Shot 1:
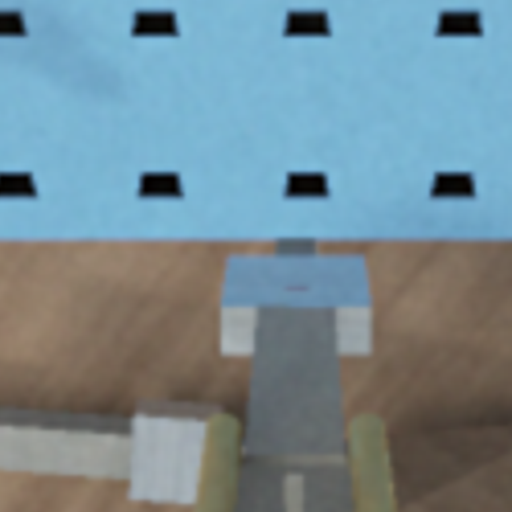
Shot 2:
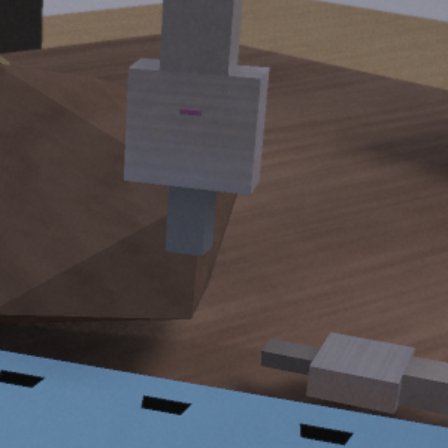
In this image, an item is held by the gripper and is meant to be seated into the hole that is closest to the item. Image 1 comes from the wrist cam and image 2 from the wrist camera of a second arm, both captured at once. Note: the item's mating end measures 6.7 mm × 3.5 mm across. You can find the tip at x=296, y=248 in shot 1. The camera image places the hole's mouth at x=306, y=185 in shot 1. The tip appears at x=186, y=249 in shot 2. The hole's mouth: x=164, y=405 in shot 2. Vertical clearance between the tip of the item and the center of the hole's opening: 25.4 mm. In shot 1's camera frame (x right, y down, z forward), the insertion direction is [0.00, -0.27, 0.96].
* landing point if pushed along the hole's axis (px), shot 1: x=296, y=185
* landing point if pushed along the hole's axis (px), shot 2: x=175, y=407
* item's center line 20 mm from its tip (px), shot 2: x=195, y=114

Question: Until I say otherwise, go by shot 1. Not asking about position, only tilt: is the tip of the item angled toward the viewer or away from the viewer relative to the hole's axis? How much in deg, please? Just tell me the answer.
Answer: away, 2 deg

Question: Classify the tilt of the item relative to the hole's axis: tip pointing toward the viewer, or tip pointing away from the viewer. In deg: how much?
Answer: away, 2 deg
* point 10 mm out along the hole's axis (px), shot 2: x=168, y=345
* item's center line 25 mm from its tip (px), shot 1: x=295, y=325
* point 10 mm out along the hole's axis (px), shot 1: x=307, y=208

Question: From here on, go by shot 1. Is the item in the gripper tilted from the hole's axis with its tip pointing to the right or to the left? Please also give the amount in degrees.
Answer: 0 deg
